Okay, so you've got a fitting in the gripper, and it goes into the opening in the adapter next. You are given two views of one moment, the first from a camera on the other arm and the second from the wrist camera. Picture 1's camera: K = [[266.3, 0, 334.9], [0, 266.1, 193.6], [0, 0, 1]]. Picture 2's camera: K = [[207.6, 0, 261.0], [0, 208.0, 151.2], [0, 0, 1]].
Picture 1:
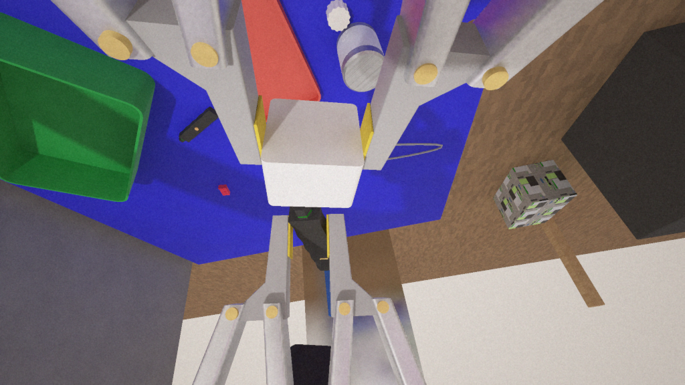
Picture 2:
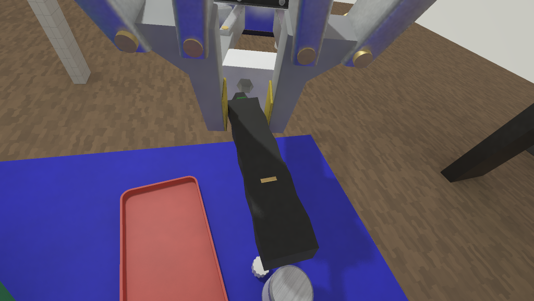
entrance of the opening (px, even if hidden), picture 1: (303,184)
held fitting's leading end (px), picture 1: (299,204)
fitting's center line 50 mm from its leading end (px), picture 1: (323,251)
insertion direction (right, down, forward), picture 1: [0.11, -0.58, -0.81]
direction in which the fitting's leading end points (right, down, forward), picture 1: [-0.16, -0.56, -0.81]
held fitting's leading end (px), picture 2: (239,98)
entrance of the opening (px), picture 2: (245,86)
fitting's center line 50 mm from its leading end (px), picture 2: (267,185)
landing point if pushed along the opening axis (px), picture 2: (242,85)
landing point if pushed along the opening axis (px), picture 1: (299,185)
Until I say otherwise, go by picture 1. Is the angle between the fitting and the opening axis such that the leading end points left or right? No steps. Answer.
left
